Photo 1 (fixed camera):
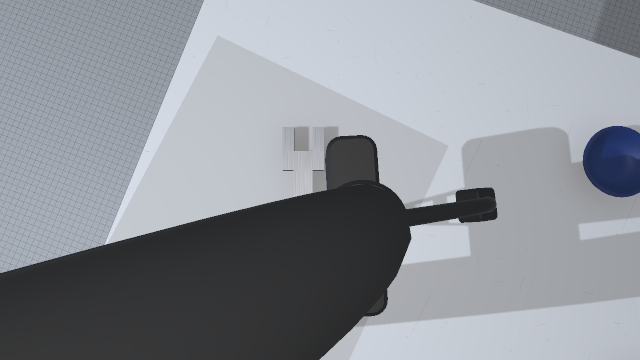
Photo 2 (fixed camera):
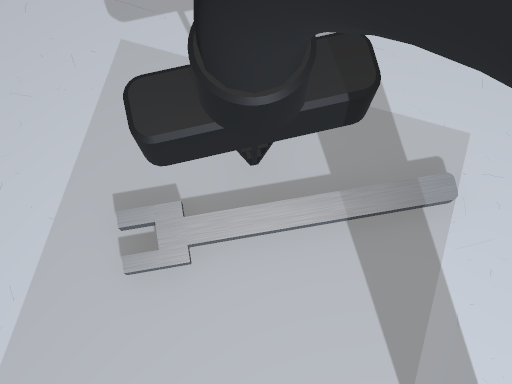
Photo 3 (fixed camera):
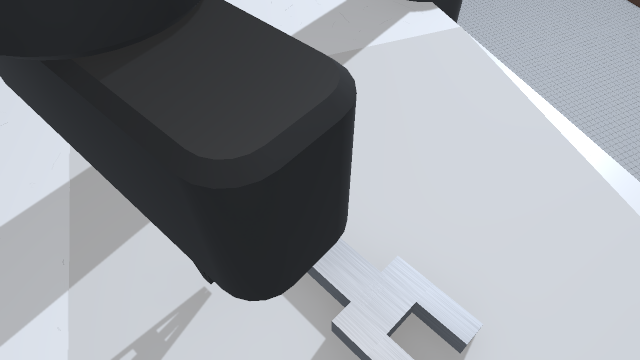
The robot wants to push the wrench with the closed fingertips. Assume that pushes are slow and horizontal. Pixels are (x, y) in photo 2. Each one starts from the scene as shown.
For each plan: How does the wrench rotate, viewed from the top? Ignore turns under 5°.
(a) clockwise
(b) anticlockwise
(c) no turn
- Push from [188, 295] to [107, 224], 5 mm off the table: a
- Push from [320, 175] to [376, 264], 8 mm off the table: a
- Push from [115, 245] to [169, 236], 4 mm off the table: c
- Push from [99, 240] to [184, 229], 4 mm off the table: c
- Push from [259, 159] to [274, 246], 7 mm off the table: b
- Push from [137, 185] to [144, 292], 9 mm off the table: b
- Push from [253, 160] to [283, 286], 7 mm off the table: b
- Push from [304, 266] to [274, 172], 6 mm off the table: b
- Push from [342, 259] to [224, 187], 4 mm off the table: c
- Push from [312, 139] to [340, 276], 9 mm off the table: a
